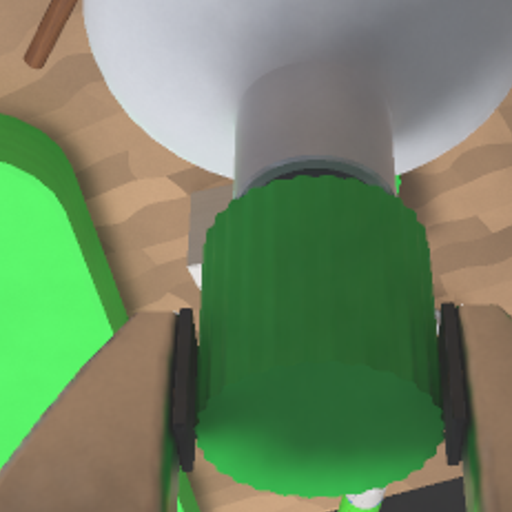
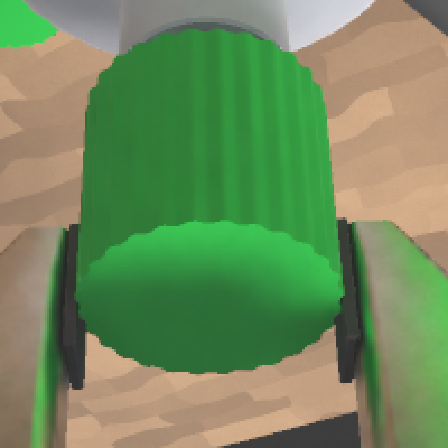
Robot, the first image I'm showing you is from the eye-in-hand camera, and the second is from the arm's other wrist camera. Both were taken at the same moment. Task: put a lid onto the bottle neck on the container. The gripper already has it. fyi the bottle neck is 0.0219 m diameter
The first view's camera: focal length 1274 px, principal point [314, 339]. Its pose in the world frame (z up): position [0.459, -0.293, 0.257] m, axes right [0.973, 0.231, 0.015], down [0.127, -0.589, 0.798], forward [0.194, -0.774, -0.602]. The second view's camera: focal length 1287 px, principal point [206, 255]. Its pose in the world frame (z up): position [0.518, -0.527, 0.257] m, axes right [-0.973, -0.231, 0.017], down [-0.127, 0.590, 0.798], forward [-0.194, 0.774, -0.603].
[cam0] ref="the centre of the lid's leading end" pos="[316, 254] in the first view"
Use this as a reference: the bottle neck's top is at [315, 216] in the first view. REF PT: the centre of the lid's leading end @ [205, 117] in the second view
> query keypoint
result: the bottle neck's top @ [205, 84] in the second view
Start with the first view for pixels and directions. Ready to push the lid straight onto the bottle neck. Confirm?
Yes. It's lined up and straight, so push it straight on.
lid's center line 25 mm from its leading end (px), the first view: [319, 414]
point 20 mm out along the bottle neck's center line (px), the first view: [317, 336]
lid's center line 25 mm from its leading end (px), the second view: [209, 282]
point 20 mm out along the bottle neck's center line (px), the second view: [207, 208]
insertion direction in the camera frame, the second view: [-0.02, -0.80, 0.60]
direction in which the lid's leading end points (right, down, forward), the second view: [-0.02, -0.80, 0.60]
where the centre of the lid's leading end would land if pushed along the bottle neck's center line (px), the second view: [204, 81]
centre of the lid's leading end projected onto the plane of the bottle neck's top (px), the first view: [315, 219]
